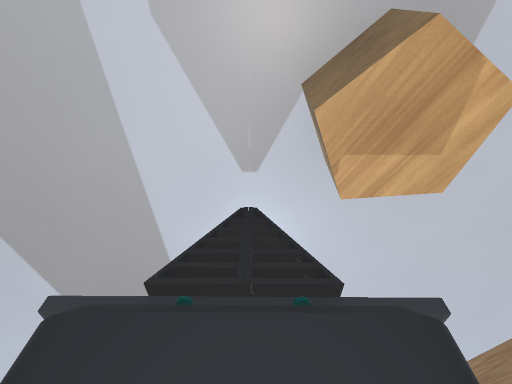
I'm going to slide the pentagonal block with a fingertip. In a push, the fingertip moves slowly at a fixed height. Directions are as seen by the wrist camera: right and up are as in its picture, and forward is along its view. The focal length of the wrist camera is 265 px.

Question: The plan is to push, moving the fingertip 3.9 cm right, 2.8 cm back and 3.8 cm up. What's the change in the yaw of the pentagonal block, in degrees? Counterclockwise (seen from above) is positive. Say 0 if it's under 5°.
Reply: -16
